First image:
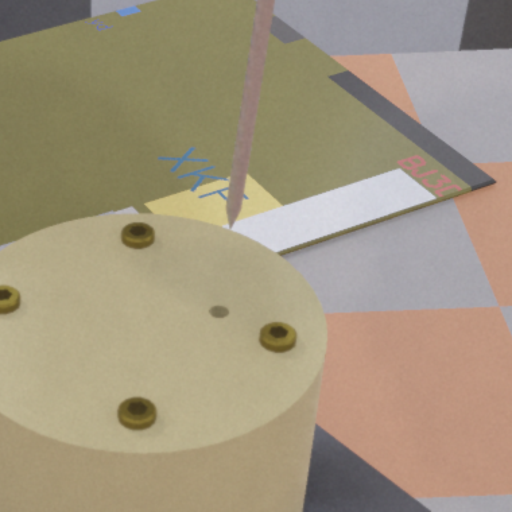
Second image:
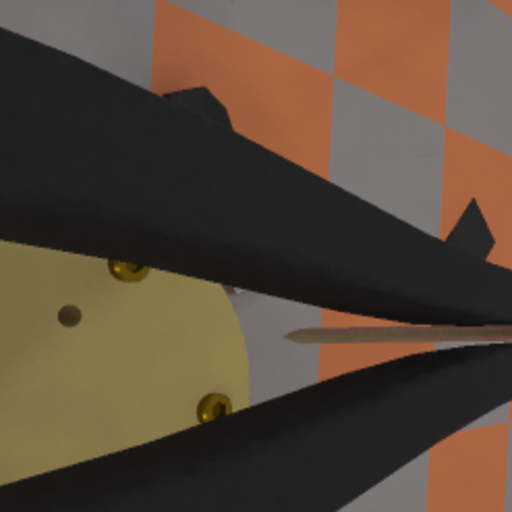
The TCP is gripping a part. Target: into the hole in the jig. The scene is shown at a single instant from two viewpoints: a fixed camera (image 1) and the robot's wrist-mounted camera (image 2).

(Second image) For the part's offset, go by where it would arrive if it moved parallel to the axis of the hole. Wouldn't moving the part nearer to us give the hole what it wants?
Yes

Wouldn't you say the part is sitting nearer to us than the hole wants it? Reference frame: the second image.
No

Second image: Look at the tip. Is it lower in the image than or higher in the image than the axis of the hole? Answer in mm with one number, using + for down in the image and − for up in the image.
1.2

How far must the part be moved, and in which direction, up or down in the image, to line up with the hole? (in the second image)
1.2 mm up

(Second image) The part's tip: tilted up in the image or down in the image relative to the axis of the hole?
Down

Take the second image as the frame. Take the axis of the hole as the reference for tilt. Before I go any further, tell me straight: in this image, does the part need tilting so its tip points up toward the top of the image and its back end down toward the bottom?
Yes

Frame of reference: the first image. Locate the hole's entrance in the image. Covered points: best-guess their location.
(219, 311)

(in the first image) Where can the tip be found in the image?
(230, 228)

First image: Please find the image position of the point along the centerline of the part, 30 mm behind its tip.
(259, 38)

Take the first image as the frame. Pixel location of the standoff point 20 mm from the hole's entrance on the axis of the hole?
(226, 210)

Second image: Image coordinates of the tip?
(283, 336)

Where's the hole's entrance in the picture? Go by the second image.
(69, 315)

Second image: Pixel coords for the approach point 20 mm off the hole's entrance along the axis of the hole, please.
(168, 321)

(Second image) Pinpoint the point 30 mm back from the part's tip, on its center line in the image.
(456, 333)

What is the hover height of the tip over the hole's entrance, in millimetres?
26.5 mm

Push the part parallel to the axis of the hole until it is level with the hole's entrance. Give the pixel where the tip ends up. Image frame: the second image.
(157, 329)

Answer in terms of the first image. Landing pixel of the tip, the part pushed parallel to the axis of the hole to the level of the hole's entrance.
(219, 366)

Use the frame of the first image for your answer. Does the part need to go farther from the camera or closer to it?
Farther from the camera, by 13.6 mm.
